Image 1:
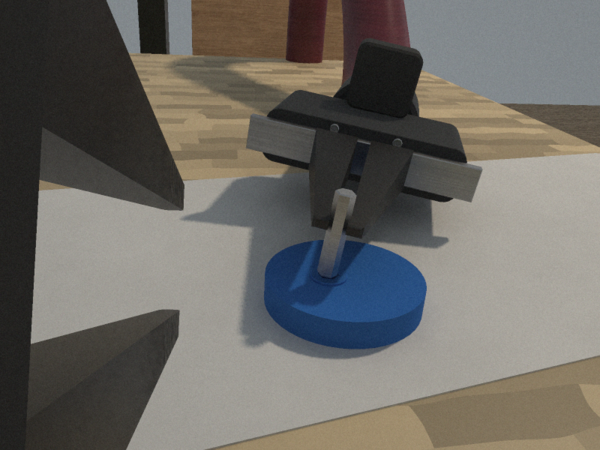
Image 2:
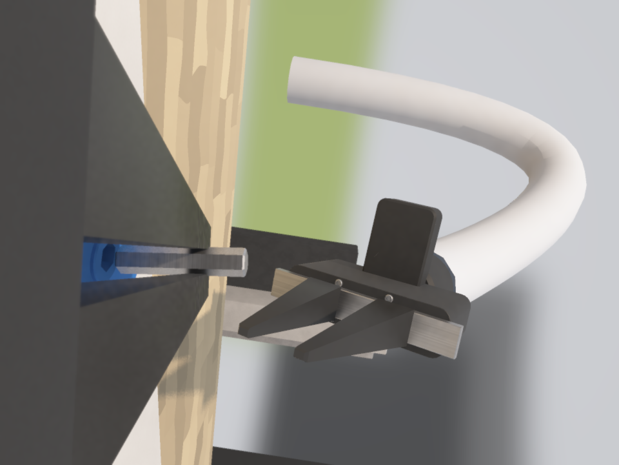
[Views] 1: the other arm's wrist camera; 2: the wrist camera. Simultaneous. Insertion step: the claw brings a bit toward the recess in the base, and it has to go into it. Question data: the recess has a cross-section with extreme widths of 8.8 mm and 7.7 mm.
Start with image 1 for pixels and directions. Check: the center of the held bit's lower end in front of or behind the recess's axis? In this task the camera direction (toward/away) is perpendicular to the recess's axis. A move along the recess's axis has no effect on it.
in front
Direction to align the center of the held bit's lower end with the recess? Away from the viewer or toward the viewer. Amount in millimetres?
3.2 mm away
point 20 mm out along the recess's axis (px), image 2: (180, 267)
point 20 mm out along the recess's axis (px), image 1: (332, 229)
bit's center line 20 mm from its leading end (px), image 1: (337, 229)
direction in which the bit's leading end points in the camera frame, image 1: [-0.18, 0.89, 0.42]
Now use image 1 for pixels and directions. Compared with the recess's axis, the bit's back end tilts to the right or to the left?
right
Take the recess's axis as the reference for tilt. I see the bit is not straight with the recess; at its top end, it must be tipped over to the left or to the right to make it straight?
It must be tipped to the left.
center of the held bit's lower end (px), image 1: (326, 273)
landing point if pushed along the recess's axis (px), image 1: (326, 277)
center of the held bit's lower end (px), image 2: (119, 259)
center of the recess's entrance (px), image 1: (328, 274)
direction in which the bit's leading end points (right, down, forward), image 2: [-1.00, -0.03, 0.02]
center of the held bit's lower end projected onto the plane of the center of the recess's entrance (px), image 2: (113, 258)
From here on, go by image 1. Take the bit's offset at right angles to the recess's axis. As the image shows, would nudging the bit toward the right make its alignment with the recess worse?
No
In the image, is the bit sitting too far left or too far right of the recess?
Left
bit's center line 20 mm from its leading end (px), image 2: (190, 260)
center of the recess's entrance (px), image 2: (108, 256)
